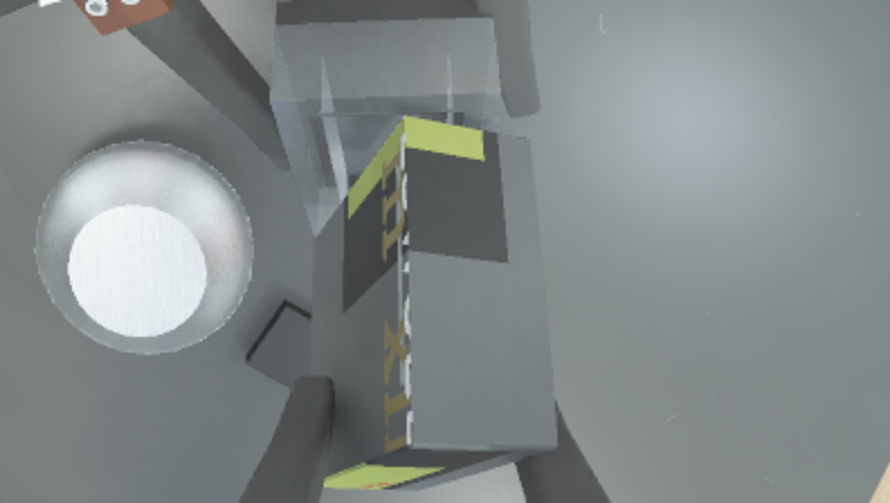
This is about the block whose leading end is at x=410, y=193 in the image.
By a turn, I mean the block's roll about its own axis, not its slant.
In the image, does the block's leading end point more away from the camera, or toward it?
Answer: Away

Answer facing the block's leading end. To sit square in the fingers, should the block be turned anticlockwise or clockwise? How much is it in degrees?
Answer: 23 degrees clockwise
